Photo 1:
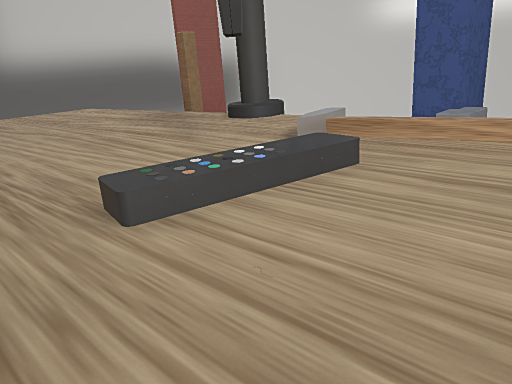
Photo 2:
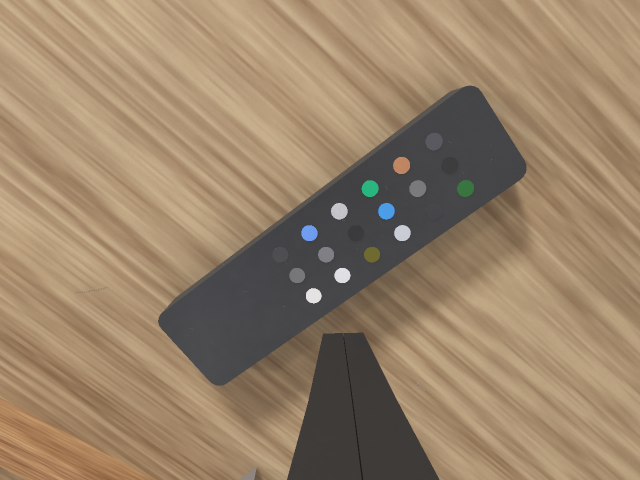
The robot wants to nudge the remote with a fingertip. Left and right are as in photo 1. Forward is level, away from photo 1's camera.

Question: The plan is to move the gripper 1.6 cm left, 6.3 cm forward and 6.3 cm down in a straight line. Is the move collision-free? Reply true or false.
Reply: true
